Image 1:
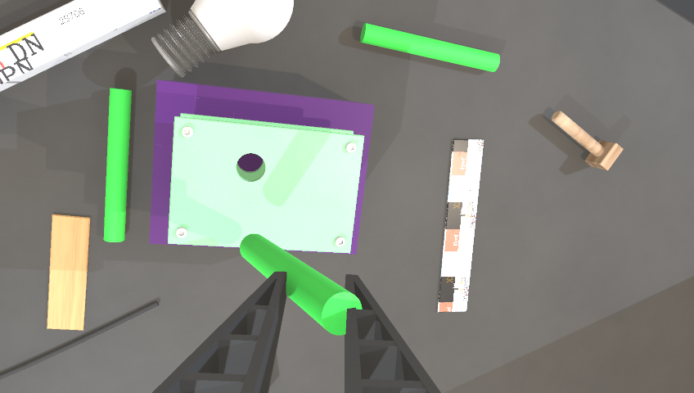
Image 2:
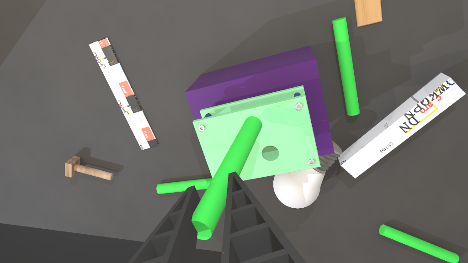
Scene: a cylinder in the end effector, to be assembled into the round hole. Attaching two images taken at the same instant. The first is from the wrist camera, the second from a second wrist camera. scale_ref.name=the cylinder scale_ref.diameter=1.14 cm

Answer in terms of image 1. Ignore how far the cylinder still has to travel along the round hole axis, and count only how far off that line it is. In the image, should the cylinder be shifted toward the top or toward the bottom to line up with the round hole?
Toward the top
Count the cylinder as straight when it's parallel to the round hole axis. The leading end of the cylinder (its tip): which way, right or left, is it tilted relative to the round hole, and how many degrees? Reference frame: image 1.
Left, 14°
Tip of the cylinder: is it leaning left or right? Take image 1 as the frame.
Left.
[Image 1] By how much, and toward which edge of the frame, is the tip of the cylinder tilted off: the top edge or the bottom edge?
5° toward the bottom edge
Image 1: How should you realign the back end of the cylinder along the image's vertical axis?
Tilt it down
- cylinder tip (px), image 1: (253, 247)
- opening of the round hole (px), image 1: (250, 167)
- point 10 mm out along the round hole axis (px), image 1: (251, 171)
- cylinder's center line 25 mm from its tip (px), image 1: (271, 260)
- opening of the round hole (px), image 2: (270, 153)
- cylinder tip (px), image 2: (253, 124)
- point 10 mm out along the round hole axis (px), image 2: (269, 160)
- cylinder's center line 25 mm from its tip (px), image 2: (242, 146)
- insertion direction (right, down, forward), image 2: [0.13, -0.40, 0.91]
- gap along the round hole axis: 15.6 mm
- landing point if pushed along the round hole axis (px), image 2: (255, 115)
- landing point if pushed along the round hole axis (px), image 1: (252, 236)
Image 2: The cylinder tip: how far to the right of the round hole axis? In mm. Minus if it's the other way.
-13.6
